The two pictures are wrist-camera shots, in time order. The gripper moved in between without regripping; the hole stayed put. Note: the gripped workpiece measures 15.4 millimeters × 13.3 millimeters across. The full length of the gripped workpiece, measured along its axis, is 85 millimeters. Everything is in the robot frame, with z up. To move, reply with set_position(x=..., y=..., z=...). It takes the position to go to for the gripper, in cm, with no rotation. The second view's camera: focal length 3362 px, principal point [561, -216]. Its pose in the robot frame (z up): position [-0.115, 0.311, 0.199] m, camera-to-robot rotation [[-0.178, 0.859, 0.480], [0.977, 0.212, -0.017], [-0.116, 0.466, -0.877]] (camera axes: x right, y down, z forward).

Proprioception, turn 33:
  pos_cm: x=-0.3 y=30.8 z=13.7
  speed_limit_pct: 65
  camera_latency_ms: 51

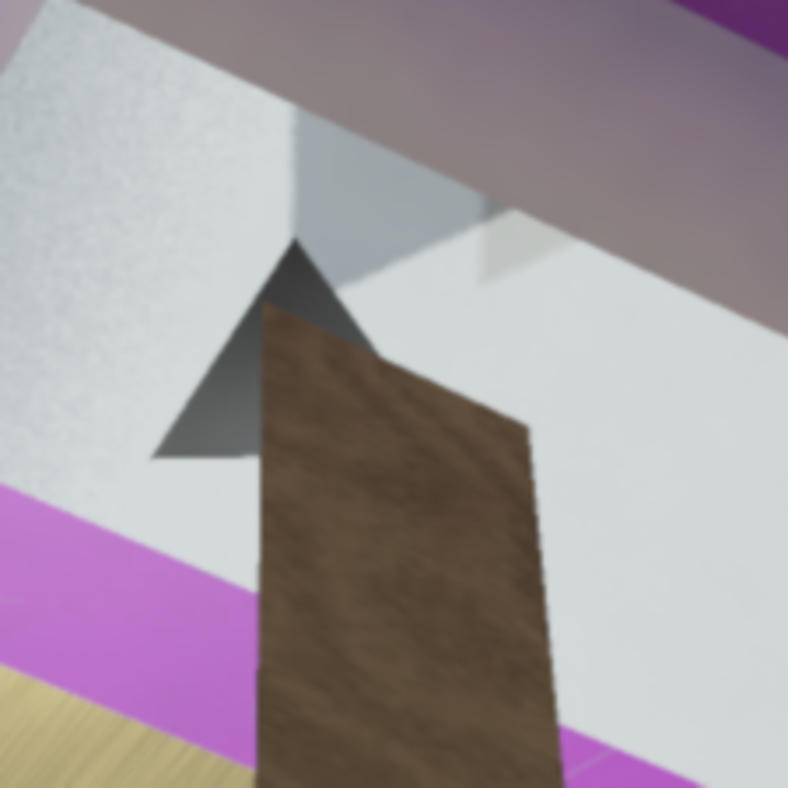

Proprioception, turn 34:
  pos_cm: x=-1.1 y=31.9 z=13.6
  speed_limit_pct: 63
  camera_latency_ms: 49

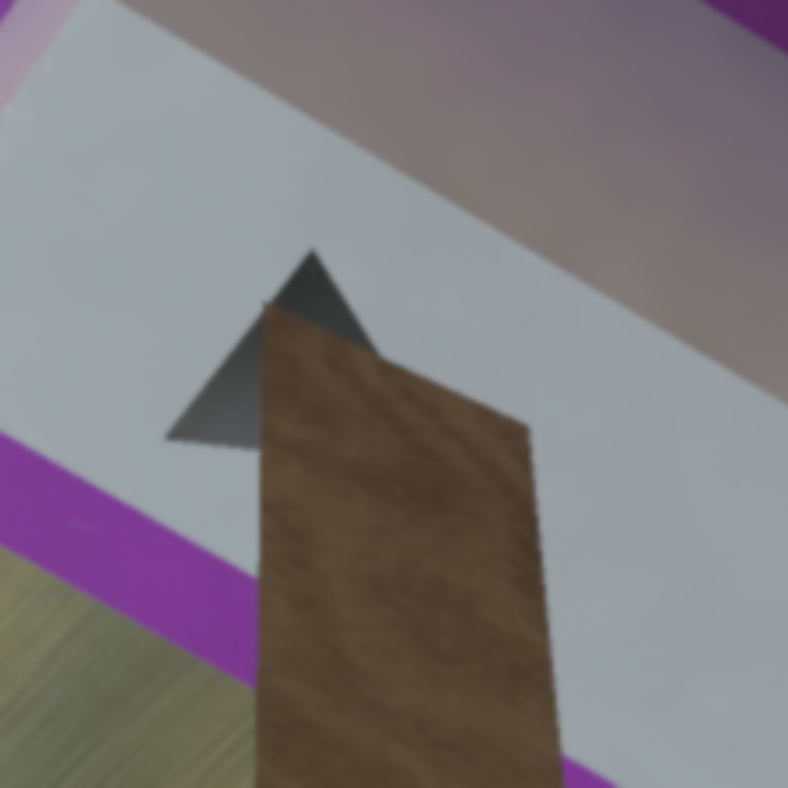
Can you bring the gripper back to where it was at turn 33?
set_position(x=-0.3, y=30.8, z=13.7)
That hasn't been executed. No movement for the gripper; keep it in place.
set_position(x=-1.1, y=31.9, z=13.6)
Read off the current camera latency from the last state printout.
49 ms
